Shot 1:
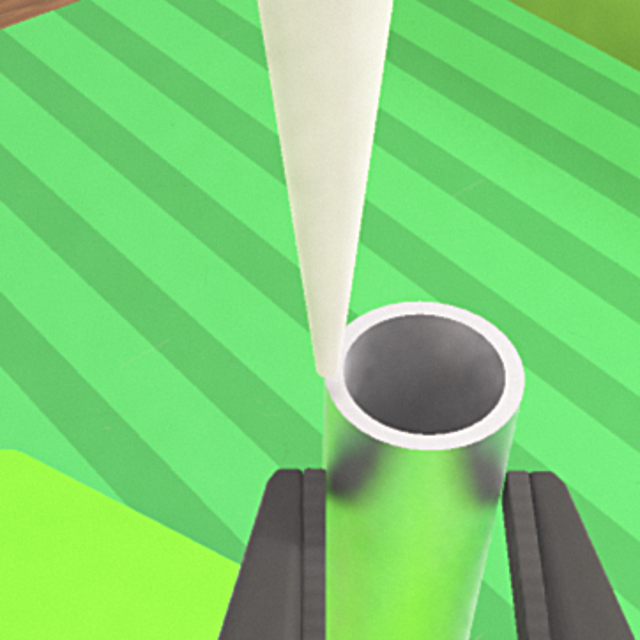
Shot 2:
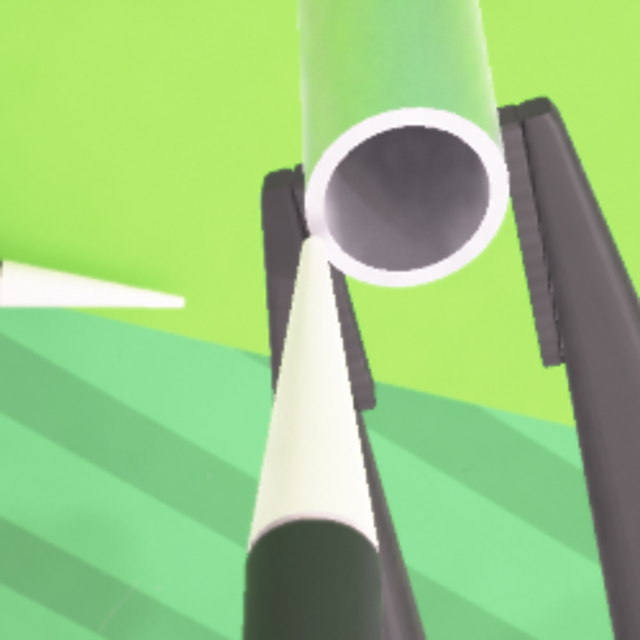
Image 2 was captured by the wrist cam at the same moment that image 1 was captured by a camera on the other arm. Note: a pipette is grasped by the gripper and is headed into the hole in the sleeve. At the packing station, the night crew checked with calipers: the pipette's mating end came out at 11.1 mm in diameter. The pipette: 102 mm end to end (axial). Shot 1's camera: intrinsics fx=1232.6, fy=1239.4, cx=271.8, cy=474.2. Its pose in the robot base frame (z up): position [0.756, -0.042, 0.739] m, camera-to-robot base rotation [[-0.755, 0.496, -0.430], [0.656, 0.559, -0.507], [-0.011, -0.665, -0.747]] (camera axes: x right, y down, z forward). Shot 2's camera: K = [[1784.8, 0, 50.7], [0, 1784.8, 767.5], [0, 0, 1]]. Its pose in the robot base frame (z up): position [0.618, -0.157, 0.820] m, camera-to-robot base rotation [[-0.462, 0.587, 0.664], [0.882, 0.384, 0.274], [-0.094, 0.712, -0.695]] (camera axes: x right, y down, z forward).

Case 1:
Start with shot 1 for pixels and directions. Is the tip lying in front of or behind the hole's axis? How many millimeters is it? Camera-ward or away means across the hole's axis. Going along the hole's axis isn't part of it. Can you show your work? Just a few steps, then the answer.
Shot 1: tip at (327, 369), hole at (424, 372)
Shot 2: tip at (313, 245), hole at (406, 201)
Let g be the gap along the axis, d the offset away from shot 1's camera, and s the offset to the right in shot 1
s ≈ -9.5 mm
In shot 1 it looks -0.7 mm out along the axis: 0.68 g + 0.73 d + 0.04 s = -0.7
In shot 2 it looks 2.8 mm out along the axis: 0.54 g - 0.84 d - 0.03 s = 2.8
Solving: g = 1.6 mm, d = -2.0 mm
So: in front, 2.0 mm
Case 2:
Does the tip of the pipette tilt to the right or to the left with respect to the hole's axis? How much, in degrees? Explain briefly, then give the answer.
Tip at (327, 369)
30 mm back along its center line: (326, 110)
If it were straight, that would be at (335, 110)
The difference has a component of 9.5 px to the left
At about 12.63 px/mm, that's 9.5 / 12.63 = 0.8 mm
Its tail end leans asin(0.8 / 30) = 2° that way, so its tip points to the right
So: right, 2°
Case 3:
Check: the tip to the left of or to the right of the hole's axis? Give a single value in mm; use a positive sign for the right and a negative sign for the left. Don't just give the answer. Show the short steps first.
Tip at (327, 369), hole at (424, 372)
Gap along the axis ≈ 1.6 mm
Pushed straight in, it lands at (327, 380)
Its miss has a component of 95.9 px to the left
Scale that way ≈ 10.07 px/mm
Offset = 95.9 / 10.07 = 9.5 mm
So: -9.5
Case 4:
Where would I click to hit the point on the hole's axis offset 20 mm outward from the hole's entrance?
(443, 216)
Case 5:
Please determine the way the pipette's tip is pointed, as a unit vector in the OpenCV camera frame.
[0.04, 0.61, 0.79]
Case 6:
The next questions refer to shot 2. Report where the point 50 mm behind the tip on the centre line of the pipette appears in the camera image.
(312, 594)
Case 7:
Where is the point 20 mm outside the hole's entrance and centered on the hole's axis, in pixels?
(418, 322)
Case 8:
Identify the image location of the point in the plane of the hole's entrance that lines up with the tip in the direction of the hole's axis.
(313, 236)
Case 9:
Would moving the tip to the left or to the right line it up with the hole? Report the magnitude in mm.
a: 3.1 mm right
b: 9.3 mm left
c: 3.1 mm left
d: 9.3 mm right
d
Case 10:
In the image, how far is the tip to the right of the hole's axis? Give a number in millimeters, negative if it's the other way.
-9.3
